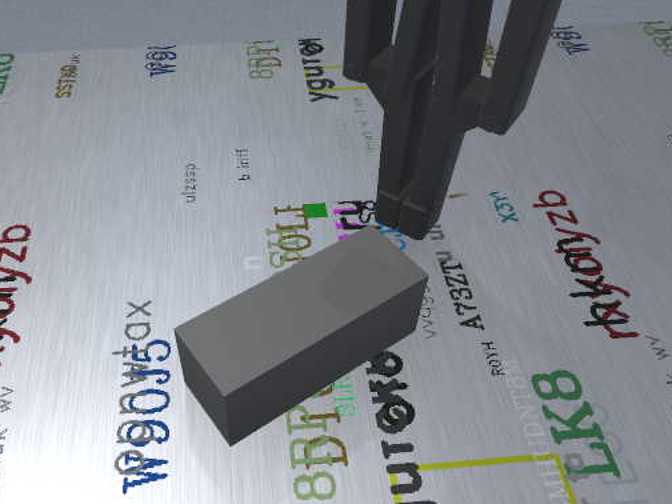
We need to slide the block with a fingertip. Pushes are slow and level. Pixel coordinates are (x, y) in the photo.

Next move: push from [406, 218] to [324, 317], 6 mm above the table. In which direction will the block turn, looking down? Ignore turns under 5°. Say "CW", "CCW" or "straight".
straight
